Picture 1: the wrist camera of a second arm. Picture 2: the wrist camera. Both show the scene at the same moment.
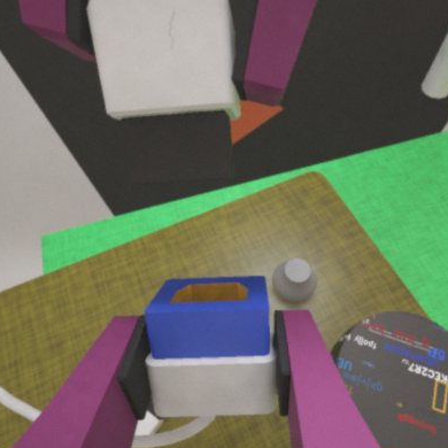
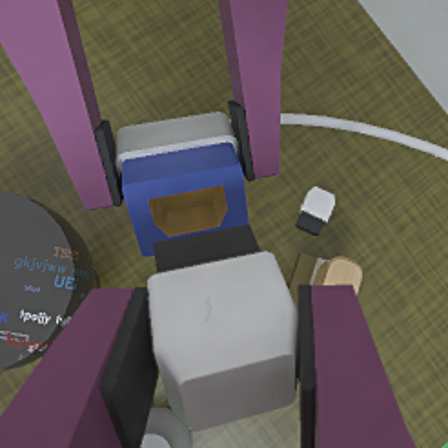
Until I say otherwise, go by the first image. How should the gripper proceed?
Shift the grasped plug 3 mm right and 8 mm farther from the camera. Then slide it straight in.
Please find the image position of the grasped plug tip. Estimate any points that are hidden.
[188, 180]
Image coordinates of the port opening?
[211, 291]
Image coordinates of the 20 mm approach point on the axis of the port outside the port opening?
[204, 212]
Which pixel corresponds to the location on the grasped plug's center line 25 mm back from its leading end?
[169, 28]
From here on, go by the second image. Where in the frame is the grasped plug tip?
[205, 256]
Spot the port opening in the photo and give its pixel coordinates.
[190, 212]
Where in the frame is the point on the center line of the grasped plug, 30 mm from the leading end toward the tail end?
[238, 384]
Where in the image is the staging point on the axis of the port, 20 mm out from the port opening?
[200, 264]
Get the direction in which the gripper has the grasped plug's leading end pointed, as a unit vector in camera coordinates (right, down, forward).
[-0.29, -0.57, 0.77]
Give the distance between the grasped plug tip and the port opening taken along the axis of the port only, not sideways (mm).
27 mm
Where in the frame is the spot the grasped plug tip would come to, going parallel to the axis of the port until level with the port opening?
[190, 183]
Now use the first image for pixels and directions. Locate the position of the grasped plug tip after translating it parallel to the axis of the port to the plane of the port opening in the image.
[201, 306]
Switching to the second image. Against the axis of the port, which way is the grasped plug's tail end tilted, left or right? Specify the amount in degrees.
Right, 1 degree
